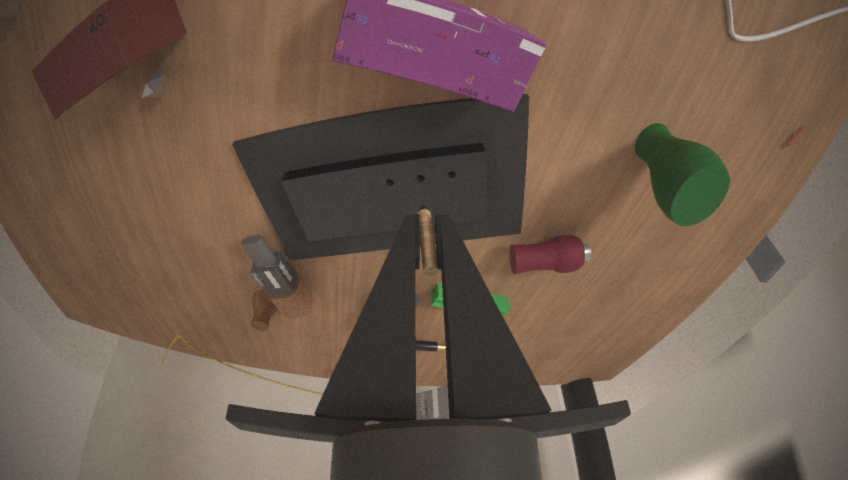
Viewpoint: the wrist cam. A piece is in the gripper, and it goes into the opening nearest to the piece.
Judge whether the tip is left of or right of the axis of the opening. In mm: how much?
0.5 mm right
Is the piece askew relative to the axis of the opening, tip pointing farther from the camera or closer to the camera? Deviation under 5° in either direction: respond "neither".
neither
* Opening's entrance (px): [420, 178]
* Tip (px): [423, 207]
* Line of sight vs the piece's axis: 40°
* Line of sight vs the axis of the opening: 35°
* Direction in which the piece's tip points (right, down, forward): [-0.08, -0.70, 0.71]
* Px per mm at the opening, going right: 1.8
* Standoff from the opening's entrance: 26.2 mm
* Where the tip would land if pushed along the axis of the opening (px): [421, 177]
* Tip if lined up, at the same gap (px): [422, 208]
